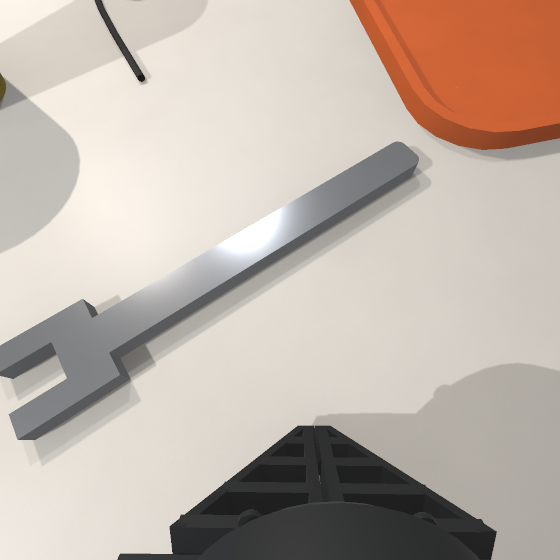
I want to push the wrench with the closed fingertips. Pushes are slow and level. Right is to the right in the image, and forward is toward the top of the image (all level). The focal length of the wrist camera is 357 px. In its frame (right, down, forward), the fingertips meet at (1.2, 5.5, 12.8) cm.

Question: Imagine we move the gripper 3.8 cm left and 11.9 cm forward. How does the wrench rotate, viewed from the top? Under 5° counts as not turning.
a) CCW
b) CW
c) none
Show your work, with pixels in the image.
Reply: The push goes from (314, 432) to (228, 174).
In the image, it goes mostly up.
The center of mass is at (219, 270).
The push's line passes right of the center of mass.
Pushing up, right of the center of mass, turns it counterclockwise.
Answer: a

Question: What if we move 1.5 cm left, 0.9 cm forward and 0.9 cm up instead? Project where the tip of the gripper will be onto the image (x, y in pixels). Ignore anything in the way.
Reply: (270, 405)
